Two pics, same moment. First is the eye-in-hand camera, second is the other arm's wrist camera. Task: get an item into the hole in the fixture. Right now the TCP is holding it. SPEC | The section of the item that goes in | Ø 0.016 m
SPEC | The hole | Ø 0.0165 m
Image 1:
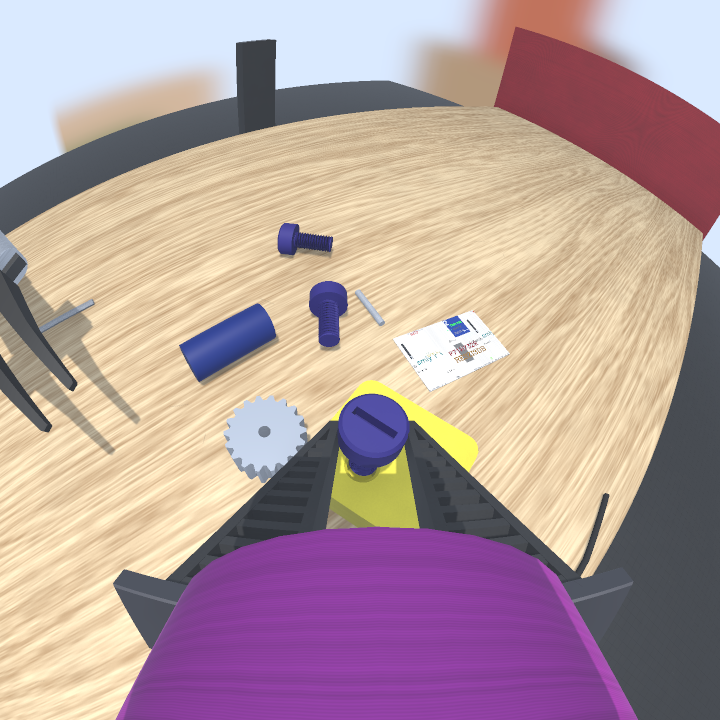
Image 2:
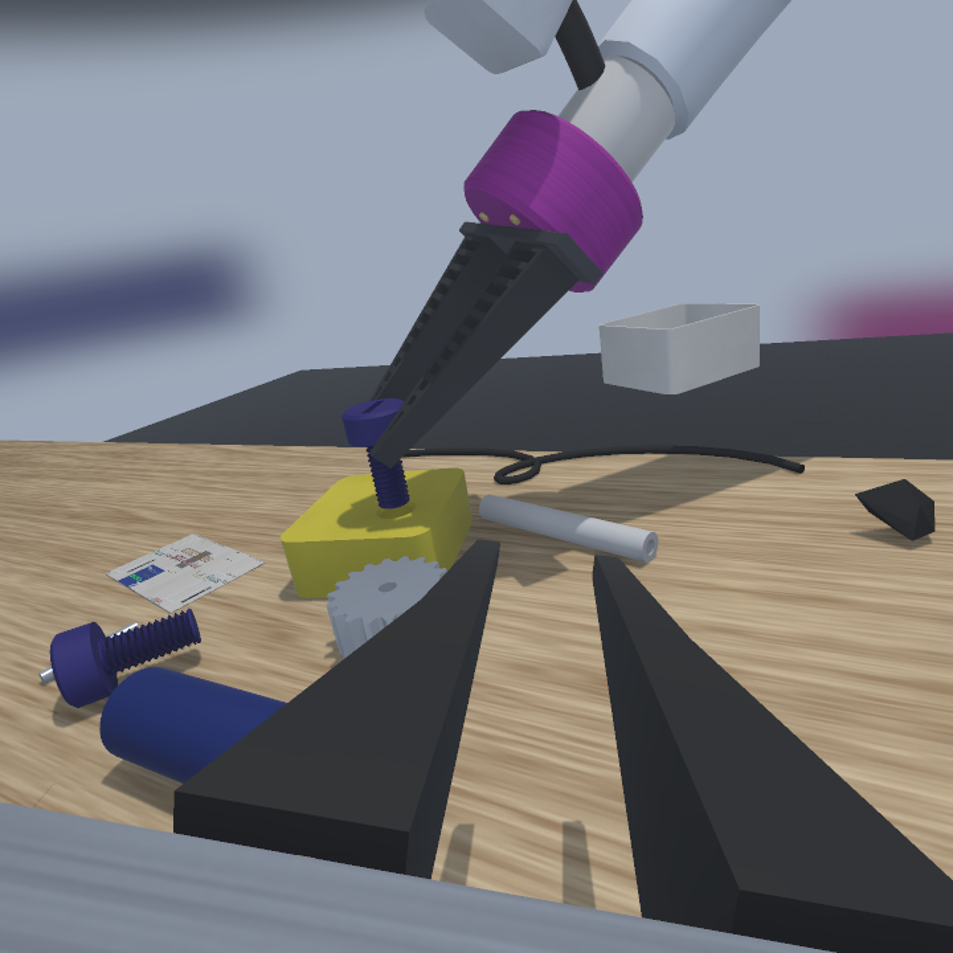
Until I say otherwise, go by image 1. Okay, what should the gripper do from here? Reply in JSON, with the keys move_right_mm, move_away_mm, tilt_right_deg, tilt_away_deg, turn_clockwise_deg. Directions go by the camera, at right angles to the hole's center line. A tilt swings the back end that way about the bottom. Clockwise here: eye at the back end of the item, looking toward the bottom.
{"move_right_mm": -0.1, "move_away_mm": -0.2, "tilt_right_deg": 0, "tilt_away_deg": 0, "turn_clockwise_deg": 0}
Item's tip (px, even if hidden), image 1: [363, 462]
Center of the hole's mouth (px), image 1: [362, 465]
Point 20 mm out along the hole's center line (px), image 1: [366, 451]
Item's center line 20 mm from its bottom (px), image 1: [367, 448]
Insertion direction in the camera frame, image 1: [-0.11, 0.60, 0.79]
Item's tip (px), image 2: [394, 502]
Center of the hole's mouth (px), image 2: [396, 509]
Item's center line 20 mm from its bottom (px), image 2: [386, 465]
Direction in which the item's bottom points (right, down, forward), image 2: [0.15, 0.92, 0.35]
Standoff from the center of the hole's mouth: 3.7 mm
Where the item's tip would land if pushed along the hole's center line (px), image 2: [395, 509]
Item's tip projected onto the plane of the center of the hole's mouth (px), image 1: [362, 465]
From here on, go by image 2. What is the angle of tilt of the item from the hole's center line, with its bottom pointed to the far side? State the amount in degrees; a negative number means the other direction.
0.0
